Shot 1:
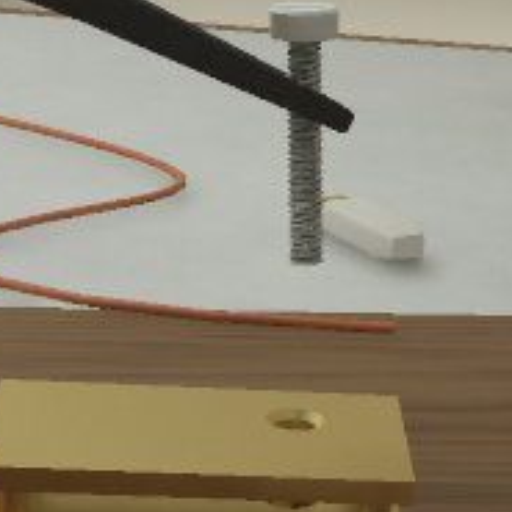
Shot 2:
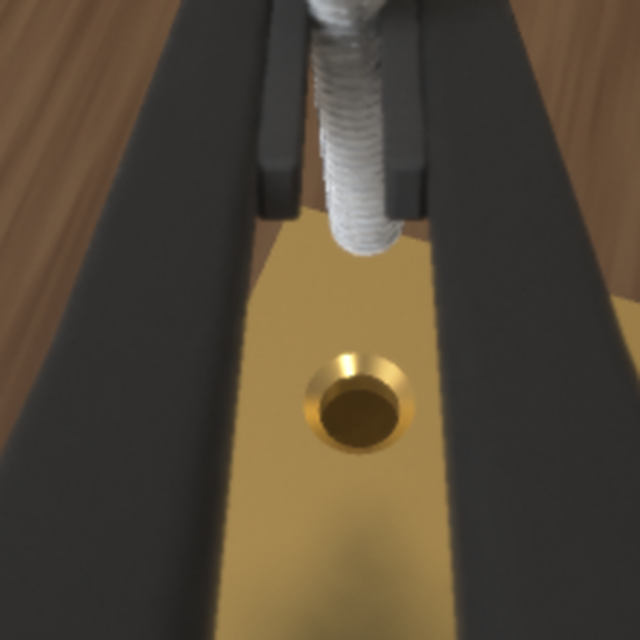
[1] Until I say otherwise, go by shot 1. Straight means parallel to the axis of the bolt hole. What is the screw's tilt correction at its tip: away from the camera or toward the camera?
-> The tip needs 2° away from the camera.
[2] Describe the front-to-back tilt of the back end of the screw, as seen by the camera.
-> Leaning away from the camera
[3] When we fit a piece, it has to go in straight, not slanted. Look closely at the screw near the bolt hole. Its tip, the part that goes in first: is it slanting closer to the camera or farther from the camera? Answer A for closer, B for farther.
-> A
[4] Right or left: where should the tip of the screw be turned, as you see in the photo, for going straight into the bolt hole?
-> left
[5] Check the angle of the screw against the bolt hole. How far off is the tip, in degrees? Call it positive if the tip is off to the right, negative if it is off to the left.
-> +4°
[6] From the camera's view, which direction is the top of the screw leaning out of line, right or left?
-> Left
